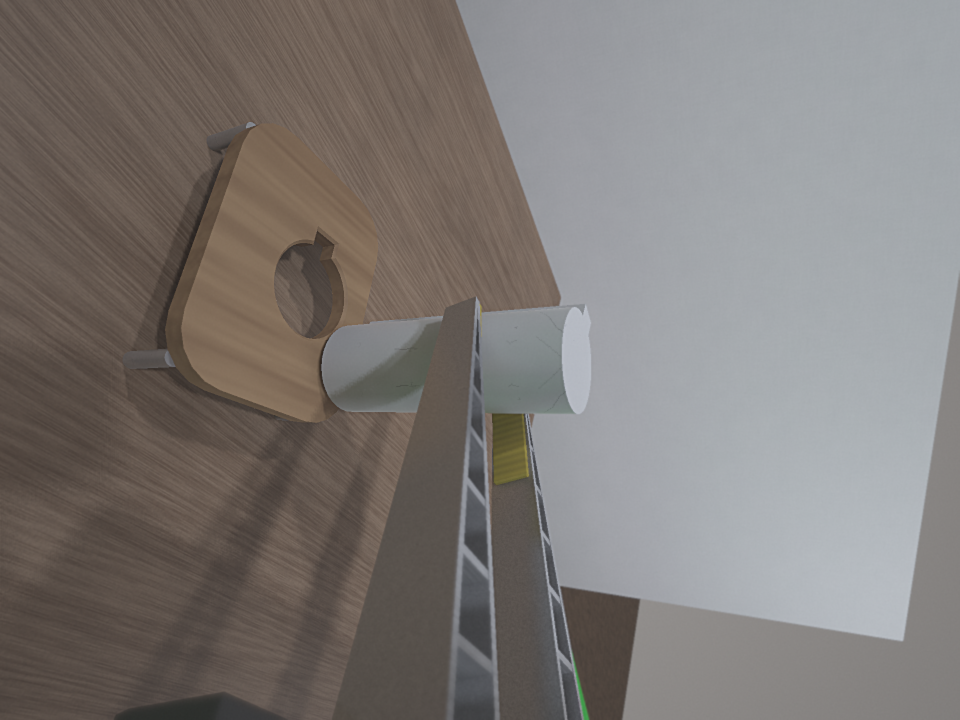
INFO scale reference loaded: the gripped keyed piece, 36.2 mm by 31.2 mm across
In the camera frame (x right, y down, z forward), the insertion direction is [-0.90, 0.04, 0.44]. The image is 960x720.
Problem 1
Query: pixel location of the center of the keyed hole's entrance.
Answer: (314, 291)
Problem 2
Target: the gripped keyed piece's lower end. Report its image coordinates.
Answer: (352, 368)
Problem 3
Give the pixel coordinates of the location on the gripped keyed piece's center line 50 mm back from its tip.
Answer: (475, 364)
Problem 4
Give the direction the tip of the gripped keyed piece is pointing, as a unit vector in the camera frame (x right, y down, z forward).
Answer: [-0.90, 0.04, 0.44]
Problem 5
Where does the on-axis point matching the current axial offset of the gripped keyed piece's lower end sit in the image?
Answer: (319, 290)
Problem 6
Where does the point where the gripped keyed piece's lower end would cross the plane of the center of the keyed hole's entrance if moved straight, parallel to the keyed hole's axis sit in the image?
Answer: (347, 368)
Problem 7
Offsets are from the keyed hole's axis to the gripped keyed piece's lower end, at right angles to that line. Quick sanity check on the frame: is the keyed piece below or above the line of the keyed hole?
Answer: Below
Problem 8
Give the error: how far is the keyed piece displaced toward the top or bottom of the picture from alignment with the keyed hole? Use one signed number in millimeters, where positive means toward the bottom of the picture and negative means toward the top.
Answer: +28.0 mm
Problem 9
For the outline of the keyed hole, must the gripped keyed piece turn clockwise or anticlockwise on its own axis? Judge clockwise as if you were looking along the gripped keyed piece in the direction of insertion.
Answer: Anticlockwise
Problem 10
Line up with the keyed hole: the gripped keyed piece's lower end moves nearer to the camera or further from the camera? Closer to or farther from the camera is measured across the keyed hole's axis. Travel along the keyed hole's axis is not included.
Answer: Nearer
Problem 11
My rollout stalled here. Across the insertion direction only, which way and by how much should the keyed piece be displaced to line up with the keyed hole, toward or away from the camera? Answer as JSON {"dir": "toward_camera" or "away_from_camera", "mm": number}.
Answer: {"dir": "toward_camera", "mm": 12.8}
